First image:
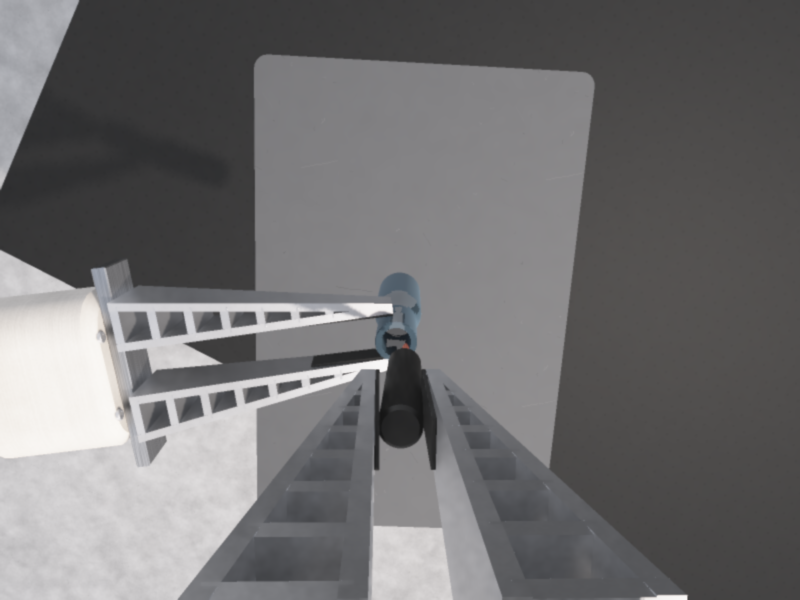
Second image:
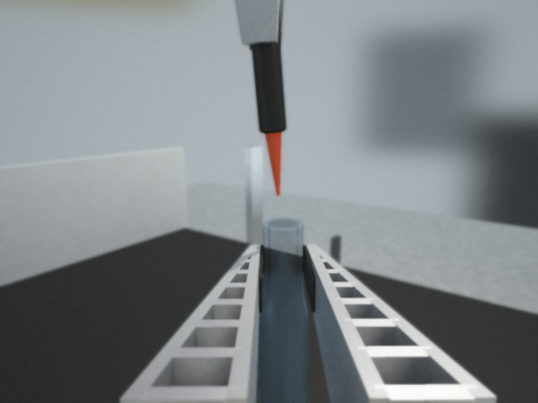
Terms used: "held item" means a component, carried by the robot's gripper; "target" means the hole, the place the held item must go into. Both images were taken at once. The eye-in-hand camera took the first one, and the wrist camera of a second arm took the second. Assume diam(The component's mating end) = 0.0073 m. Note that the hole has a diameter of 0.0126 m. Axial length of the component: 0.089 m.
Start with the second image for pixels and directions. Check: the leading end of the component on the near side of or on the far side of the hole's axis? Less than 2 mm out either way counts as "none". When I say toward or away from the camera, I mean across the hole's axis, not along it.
Far side
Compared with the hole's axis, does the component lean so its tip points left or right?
Right
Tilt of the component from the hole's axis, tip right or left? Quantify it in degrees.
5 degrees right
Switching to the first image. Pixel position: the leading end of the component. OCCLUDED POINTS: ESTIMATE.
(405, 345)
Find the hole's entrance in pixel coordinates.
(396, 342)
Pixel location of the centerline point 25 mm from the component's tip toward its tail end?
(404, 361)
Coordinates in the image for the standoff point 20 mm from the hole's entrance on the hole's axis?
(394, 358)
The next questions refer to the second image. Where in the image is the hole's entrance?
(283, 223)
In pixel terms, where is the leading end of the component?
(278, 195)
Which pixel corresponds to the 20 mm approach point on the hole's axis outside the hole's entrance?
(283, 178)
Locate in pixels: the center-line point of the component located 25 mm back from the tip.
(273, 137)
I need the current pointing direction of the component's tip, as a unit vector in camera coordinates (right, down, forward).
[0.09, 0.96, 0.26]
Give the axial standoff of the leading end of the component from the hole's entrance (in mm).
12
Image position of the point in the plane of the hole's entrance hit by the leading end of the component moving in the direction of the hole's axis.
(278, 220)
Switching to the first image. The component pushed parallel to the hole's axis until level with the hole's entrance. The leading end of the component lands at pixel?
(405, 336)
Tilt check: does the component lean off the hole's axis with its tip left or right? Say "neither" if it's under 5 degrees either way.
neither
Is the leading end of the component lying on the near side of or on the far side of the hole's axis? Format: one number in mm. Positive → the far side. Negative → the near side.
-3
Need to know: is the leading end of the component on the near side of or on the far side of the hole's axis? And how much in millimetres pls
3 mm to the near side
